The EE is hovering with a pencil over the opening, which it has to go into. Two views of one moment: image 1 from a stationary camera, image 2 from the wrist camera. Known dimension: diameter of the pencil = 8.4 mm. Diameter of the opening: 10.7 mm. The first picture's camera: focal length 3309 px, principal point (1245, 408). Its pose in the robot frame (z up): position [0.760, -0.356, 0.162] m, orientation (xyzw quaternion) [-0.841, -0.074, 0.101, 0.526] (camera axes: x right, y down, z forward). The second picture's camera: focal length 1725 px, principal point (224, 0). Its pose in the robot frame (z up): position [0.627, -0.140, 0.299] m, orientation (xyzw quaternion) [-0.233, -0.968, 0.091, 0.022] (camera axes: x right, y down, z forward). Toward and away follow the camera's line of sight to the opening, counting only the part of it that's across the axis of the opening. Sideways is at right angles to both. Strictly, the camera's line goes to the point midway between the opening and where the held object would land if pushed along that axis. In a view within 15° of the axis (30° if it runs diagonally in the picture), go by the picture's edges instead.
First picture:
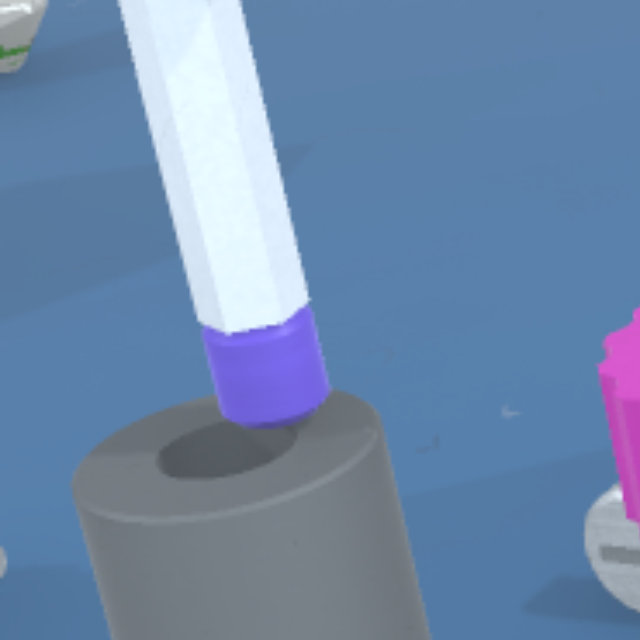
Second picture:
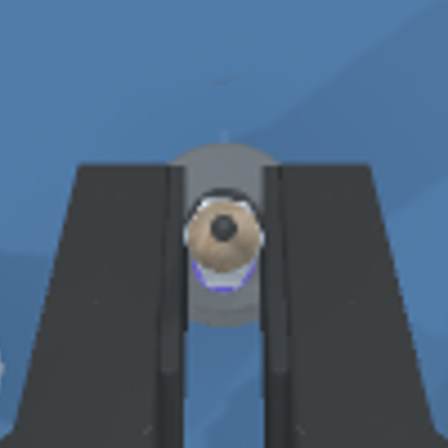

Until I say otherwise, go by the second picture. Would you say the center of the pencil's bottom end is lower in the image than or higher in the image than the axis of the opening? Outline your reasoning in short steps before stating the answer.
Bottom at (223, 261), opening at (224, 226)
Gap along the axis ≈ 1.1 mm
Pushed straight in, it lands at (223, 262)
Its miss has a component of 35.9 px down in the image
Scale that way ≈ 7.28 px/mm
Offset = 35.9 / 7.28 = 4.9 mm
So: lower
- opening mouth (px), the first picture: (226, 448)
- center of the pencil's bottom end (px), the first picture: (278, 411)
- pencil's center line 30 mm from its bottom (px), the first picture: (190, 47)
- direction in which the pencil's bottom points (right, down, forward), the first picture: [0.09, 0.90, 0.43]
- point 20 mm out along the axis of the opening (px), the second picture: (224, 217)
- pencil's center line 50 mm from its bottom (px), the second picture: (223, 244)
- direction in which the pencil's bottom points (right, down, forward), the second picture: [0.00, 0.19, 0.98]
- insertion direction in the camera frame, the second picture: [0.00, 0.19, 0.98]
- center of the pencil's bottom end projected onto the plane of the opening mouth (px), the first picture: (281, 424)
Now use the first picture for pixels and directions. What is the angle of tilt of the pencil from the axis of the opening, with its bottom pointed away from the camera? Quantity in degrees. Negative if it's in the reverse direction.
0
